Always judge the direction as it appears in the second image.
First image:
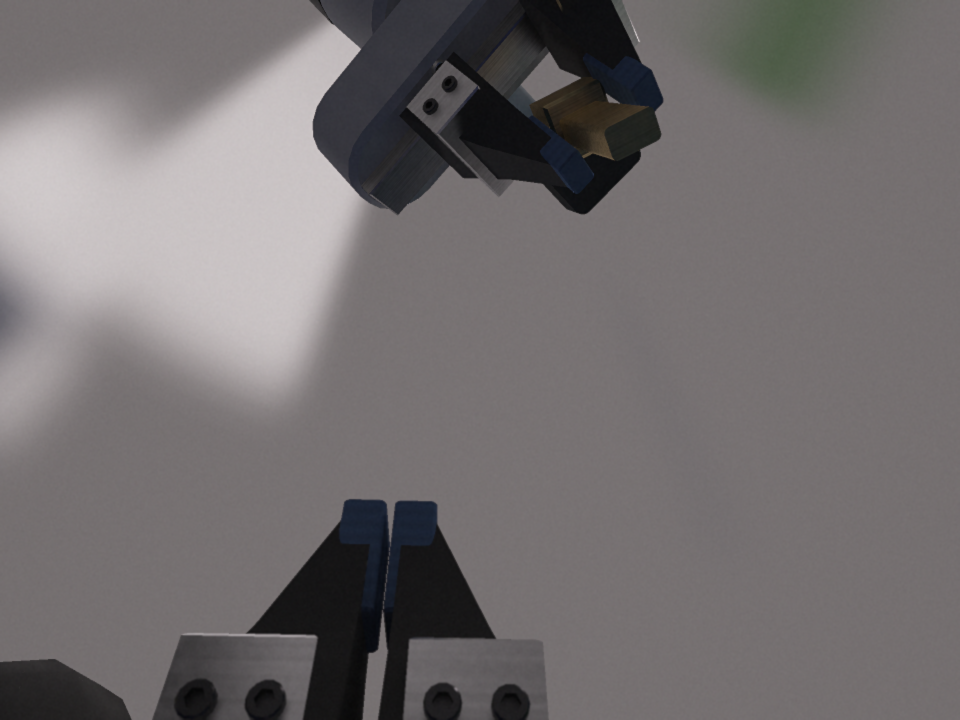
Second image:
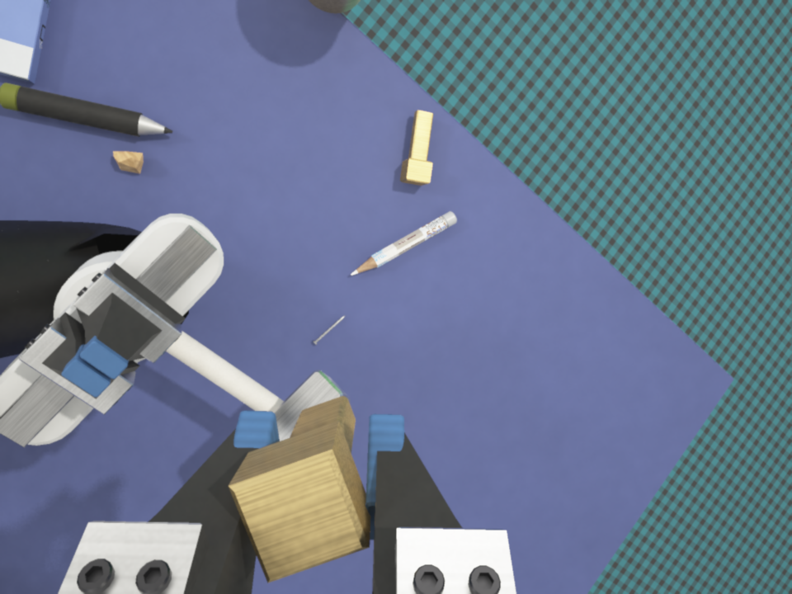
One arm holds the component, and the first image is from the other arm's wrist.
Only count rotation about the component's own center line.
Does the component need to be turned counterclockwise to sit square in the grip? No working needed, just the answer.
No
